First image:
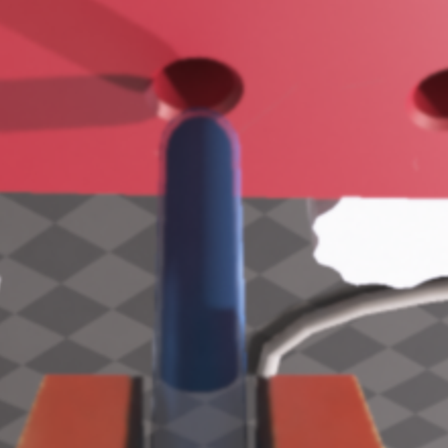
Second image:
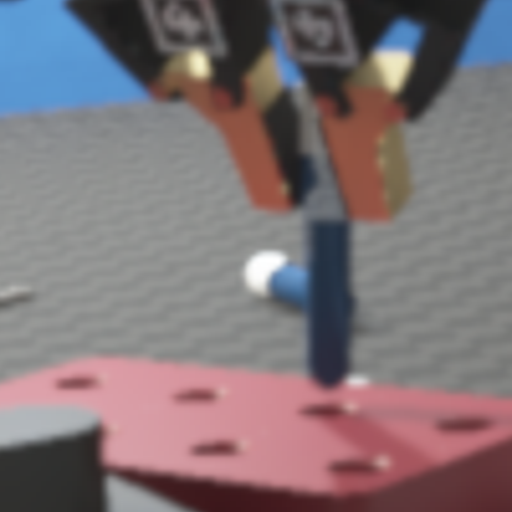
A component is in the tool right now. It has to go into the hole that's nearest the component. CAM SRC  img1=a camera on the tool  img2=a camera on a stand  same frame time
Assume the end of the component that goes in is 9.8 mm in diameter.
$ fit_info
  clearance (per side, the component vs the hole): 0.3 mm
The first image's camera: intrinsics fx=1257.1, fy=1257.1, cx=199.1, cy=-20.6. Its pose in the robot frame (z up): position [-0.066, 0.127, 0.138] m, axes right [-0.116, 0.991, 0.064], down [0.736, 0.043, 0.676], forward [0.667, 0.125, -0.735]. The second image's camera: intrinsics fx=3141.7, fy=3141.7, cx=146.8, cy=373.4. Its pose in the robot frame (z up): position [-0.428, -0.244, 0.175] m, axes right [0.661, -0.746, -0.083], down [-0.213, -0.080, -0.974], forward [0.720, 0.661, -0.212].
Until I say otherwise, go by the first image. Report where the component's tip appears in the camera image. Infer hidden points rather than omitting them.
(199, 117)
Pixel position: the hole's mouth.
(194, 91)
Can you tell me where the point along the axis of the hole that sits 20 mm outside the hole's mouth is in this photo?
(205, 220)
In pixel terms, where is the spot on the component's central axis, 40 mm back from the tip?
(199, 423)
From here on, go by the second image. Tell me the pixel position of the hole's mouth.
(328, 409)
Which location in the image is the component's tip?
(328, 392)
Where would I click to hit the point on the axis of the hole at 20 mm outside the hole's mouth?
(321, 312)
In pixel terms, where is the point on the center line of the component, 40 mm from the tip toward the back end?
(329, 196)
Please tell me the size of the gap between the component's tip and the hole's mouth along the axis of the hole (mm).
3 mm
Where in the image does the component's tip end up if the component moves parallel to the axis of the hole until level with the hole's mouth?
(329, 408)
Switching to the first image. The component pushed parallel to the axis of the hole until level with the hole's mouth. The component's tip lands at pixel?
(197, 96)
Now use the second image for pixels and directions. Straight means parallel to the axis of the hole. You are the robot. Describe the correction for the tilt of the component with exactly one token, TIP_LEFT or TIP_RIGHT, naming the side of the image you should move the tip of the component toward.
TIP_RIGHT
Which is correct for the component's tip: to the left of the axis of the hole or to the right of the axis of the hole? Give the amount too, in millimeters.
0 mm
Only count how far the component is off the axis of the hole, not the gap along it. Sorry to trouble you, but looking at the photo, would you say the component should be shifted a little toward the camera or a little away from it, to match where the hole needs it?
toward
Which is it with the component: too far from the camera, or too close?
Too far from the camera, 1 mm.
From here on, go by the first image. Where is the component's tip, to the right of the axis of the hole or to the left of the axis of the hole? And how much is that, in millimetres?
0 mm
